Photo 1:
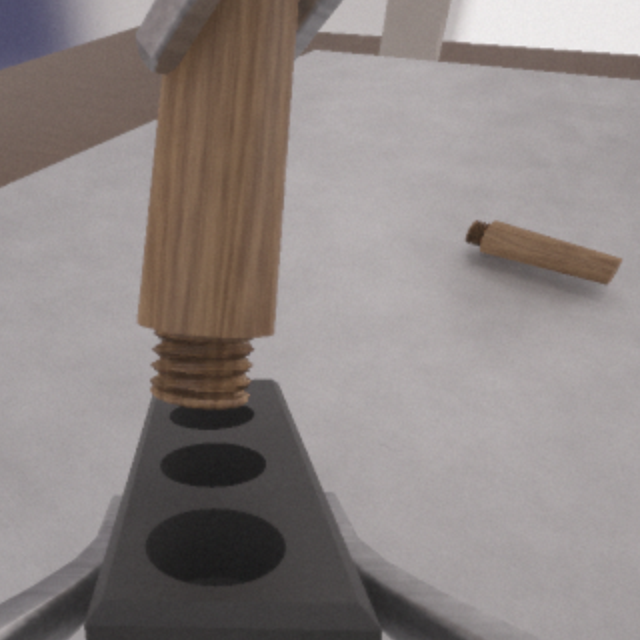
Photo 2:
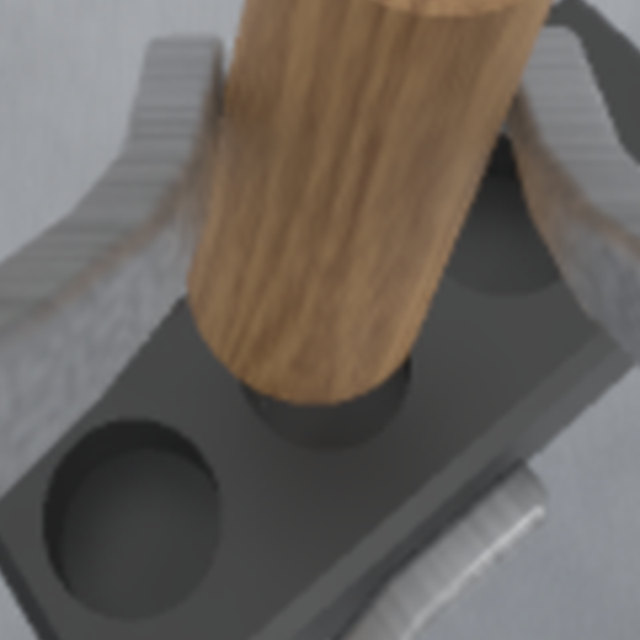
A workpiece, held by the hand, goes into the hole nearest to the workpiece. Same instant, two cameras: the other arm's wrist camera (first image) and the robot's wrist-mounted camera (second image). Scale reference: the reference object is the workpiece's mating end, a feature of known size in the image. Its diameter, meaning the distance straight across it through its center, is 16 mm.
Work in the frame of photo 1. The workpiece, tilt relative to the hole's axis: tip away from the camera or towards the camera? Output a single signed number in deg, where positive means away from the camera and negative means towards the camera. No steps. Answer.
-4

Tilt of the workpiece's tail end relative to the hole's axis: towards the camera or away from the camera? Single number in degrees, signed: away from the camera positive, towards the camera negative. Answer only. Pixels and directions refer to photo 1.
4

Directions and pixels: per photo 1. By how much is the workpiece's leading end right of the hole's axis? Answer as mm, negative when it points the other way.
-1.7

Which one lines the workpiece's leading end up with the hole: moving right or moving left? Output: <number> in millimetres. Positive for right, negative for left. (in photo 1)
1.7

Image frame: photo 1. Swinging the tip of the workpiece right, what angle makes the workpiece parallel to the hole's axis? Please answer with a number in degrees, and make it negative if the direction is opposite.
8

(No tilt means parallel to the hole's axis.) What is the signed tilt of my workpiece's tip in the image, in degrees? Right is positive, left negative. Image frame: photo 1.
-8°

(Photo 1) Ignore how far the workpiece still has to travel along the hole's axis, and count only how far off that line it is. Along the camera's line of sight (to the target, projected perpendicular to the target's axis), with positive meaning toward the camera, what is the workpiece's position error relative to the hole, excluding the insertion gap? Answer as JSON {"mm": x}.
{"mm": 1.5}
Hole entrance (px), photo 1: (212, 463)
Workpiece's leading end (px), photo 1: (198, 396)
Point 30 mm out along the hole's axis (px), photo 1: (203, 281)
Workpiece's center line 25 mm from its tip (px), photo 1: (212, 234)
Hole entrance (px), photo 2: (322, 357)
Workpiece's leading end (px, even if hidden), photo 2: (293, 310)
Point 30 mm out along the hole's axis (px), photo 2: (307, 242)
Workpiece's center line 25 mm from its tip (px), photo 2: (321, 223)
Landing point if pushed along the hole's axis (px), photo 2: (300, 352)
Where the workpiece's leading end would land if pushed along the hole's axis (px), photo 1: (202, 467)
